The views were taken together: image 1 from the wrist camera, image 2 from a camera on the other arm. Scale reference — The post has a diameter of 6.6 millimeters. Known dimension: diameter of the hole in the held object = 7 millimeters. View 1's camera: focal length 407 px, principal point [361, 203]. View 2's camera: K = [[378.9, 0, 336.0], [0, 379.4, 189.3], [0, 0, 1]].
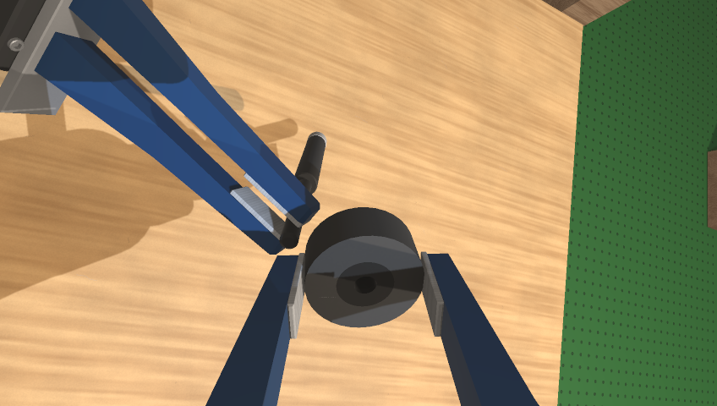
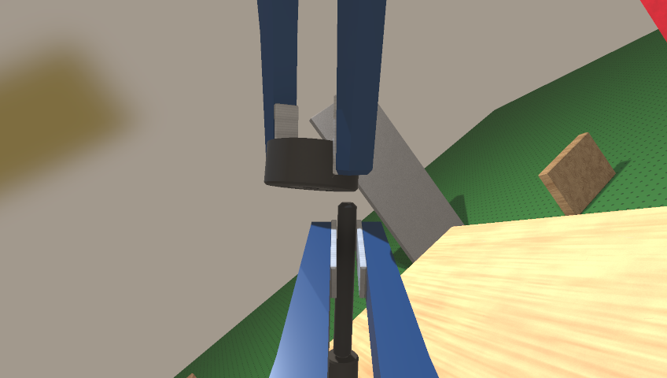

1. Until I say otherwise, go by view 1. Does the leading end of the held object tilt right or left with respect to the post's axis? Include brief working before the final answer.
Leading end at [359, 252]
10 mm back along its center line: [363, 271]
If it were straight, that would be at [360, 268]
The difference has a component of 3.1 px right
At about 3.1 px/mm, that's 3.1 / 3.1 = 1.0 mm
Its back end leans asin(1.0 / 10) = 6° that way, so its leading end points left
Answer: Left
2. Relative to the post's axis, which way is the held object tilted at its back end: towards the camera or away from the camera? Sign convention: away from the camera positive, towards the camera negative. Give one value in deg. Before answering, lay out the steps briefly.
If it were straight, the held object would be seen about 31° from end-on
It's seen about 38° from end-on
Its back end leans 38 - 31 = 7° away from the camera, so its leading end points towards the camera
Answer: +7
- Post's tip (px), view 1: [288, 242]
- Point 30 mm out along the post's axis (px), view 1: [273, 295]
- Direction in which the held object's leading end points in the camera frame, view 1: [-0.11, -0.51, 0.85]
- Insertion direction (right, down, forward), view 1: [-0.03, -0.40, 0.91]
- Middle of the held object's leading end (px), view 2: [311, 188]
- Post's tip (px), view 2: [347, 202]
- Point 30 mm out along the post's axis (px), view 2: [350, 114]
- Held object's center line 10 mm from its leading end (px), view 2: [312, 163]
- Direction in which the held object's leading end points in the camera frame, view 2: [-0.07, 1.00, -0.05]
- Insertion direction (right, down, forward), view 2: [-0.03, 1.00, 0.09]
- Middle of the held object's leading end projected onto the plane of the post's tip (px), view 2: [310, 195]
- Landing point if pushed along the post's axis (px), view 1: [359, 248]
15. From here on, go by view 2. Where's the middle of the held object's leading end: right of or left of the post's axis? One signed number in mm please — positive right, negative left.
-13.7
